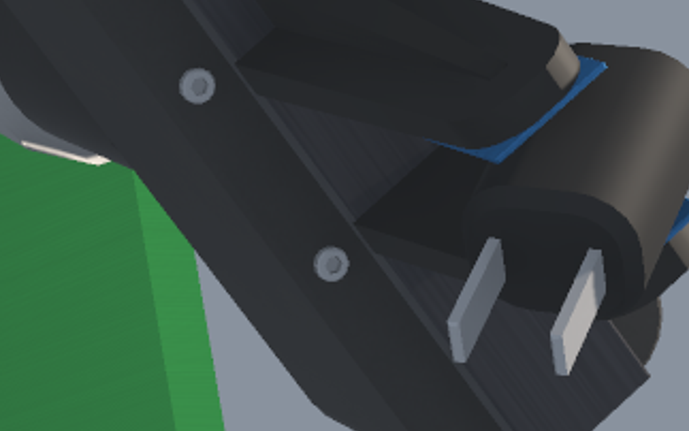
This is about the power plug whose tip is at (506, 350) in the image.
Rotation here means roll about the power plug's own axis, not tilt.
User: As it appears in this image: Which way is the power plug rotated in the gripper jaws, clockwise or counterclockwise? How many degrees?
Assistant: 27° clockwise
